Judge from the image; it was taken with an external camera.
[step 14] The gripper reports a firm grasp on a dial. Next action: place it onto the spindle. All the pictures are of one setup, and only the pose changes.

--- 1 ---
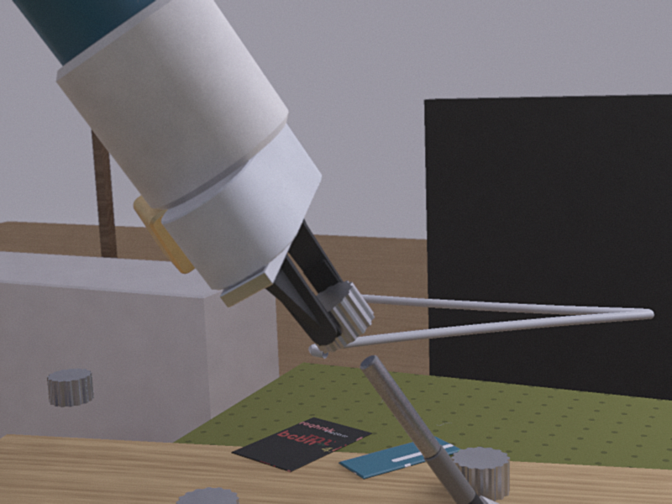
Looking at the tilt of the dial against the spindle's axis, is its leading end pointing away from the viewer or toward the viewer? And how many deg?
0 degrees
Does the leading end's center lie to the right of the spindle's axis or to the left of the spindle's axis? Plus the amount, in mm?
0.0 mm
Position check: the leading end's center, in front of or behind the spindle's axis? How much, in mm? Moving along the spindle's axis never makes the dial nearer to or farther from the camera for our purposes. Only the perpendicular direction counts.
0.0 mm
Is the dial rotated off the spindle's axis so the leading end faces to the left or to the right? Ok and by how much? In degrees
0 degrees
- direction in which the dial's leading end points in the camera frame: [0.55, 0.79, 0.28]

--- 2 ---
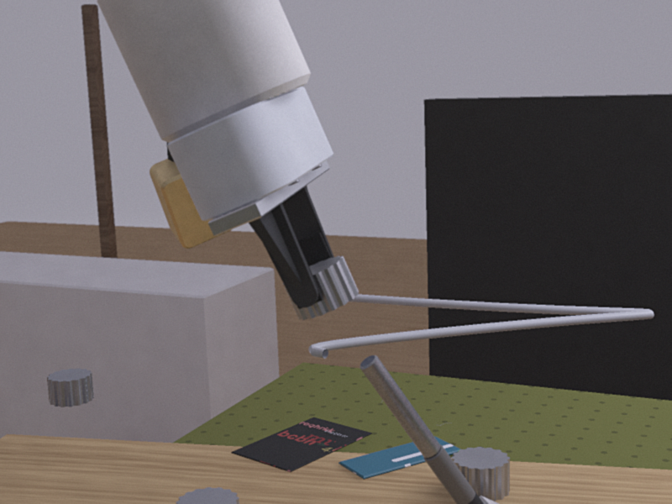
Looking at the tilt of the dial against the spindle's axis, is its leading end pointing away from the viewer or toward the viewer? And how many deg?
toward, 8 degrees
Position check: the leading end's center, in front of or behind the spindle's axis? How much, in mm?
behind, 2.8 mm
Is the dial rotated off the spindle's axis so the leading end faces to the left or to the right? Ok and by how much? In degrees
left, 11 degrees
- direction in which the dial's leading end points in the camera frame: [0.40, 0.90, 0.14]

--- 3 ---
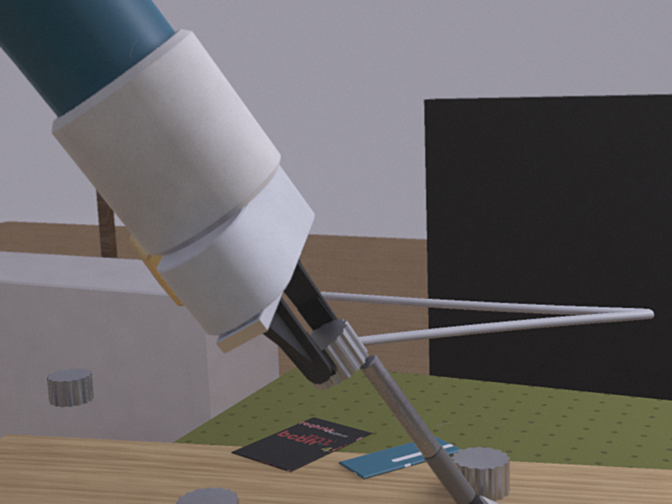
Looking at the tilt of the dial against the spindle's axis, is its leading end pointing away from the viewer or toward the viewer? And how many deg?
toward, 1 degree
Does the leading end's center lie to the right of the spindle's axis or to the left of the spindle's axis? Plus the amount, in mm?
left, 11.3 mm
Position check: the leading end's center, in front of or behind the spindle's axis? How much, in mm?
behind, 4.5 mm
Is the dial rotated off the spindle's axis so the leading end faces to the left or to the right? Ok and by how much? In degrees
left, 1 degree
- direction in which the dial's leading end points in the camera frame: [0.54, 0.80, 0.27]

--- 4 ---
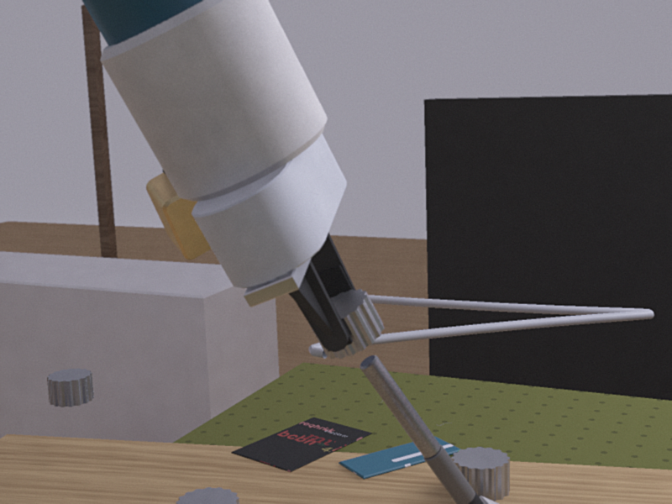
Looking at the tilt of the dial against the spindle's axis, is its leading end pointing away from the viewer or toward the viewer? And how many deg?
away, 3 degrees
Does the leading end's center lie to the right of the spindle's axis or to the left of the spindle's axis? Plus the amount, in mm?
right, 0.9 mm
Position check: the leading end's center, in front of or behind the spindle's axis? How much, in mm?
behind, 2.0 mm
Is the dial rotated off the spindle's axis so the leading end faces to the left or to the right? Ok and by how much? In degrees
left, 6 degrees
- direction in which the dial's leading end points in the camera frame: [0.45, 0.84, 0.32]

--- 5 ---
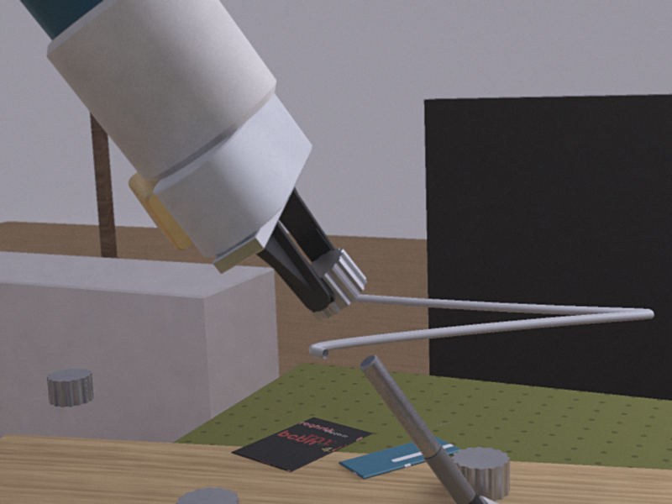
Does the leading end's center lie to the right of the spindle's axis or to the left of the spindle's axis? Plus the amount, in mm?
right, 6.2 mm
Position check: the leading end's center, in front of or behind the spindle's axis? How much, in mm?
behind, 9.4 mm
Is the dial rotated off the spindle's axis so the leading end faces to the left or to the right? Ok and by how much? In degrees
right, 3 degrees
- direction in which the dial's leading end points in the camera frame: [0.60, 0.75, 0.27]
